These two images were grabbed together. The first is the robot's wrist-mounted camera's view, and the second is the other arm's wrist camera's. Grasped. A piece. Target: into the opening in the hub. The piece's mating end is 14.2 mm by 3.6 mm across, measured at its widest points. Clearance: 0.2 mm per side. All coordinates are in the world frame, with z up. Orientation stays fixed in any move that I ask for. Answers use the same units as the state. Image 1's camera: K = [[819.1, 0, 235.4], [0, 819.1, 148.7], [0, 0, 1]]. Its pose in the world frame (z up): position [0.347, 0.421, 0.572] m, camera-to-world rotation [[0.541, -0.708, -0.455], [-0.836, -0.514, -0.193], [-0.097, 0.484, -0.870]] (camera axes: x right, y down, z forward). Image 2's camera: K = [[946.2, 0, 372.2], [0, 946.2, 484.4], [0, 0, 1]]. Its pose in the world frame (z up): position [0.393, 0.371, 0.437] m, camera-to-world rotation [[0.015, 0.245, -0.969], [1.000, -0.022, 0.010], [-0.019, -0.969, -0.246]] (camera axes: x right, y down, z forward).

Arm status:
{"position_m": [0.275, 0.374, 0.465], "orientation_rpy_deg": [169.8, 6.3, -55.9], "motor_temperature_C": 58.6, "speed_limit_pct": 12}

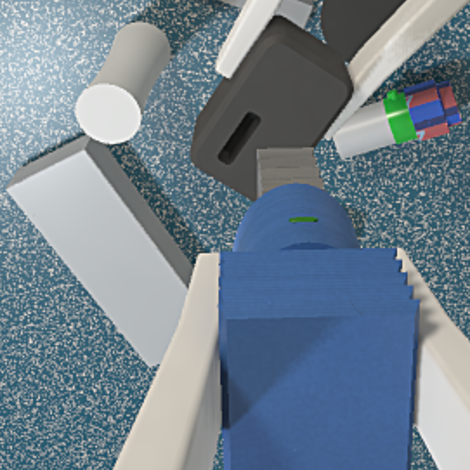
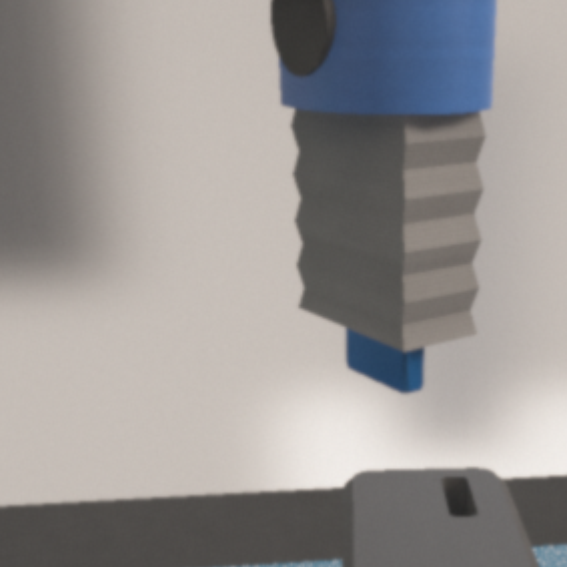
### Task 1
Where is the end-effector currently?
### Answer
[0.275, 0.374, 0.465]

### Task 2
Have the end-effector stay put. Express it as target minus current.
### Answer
[0.000, 0.000, 0.000]
